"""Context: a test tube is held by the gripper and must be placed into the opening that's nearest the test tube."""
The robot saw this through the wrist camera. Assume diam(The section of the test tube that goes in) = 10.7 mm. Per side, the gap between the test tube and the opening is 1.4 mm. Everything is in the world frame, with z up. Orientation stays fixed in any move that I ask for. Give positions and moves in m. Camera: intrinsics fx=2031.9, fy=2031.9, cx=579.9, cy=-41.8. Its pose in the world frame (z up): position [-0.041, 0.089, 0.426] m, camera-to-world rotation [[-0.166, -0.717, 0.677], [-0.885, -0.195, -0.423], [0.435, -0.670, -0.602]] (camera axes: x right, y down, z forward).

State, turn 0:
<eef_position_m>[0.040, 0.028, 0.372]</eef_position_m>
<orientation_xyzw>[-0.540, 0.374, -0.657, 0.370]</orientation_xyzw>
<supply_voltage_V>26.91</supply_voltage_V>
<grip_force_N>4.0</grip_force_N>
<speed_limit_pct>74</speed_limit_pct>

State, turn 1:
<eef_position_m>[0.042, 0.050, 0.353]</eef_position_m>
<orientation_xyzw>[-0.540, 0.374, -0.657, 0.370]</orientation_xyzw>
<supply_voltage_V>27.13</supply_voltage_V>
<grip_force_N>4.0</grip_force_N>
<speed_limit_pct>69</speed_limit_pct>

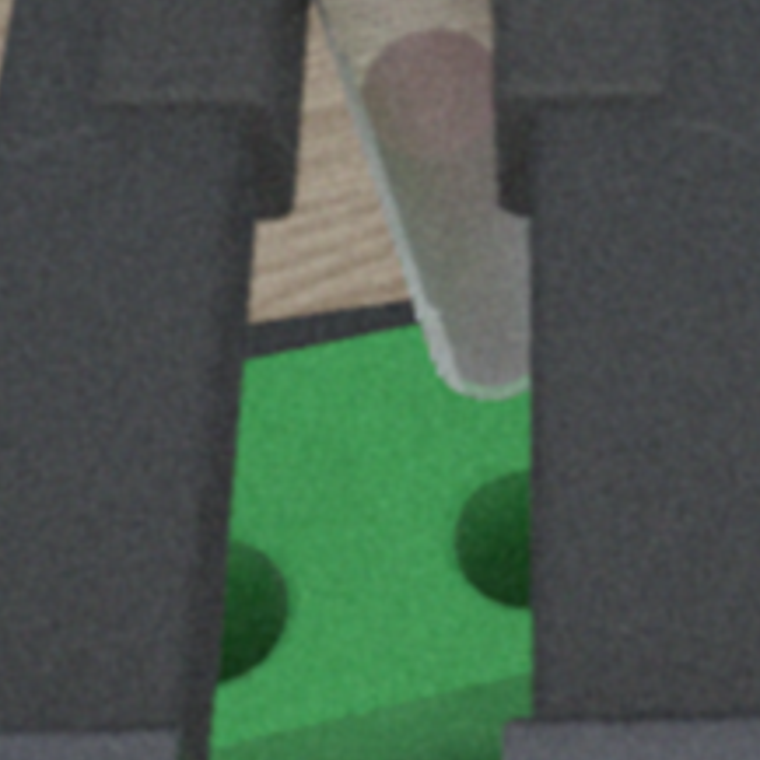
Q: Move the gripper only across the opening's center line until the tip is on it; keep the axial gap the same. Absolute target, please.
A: [0.038, 0.048, 0.353]
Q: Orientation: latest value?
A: [-0.540, 0.374, -0.657, 0.370]
